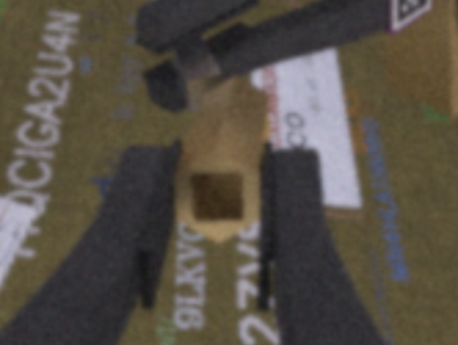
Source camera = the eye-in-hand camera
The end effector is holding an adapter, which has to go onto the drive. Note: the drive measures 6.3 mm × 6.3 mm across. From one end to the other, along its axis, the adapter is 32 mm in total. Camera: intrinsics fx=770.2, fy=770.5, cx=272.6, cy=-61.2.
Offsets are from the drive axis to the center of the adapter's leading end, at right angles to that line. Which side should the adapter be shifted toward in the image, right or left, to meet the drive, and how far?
Left, 3 mm

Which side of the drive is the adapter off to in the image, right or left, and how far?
Right, 3 mm

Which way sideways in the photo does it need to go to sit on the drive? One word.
left

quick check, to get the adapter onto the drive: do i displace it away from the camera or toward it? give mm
toward the camera, 2 mm

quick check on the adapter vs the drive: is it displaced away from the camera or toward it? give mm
away from the camera, 2 mm

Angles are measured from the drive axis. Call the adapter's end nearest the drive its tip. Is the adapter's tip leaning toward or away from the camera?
It's leaning away from the camera.

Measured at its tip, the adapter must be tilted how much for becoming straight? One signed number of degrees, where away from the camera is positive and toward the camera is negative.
-21°

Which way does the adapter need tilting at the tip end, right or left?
Left

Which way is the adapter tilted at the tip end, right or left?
Right

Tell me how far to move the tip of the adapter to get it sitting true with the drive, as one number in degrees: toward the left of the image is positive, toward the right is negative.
13°

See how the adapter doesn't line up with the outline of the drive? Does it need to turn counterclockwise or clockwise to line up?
counterclockwise

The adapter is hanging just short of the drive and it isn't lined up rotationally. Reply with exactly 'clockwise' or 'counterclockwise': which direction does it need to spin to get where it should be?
counterclockwise

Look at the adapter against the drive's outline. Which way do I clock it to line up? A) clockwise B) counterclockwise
B
